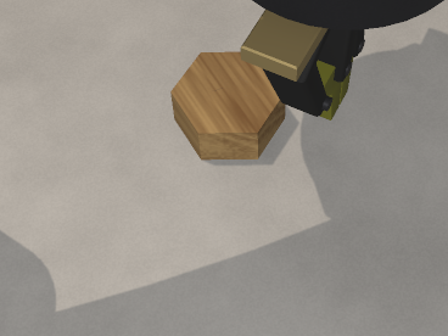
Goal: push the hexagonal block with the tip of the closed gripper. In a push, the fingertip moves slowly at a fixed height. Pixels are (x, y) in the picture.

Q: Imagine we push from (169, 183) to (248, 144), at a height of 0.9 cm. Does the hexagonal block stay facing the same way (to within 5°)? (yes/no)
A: no
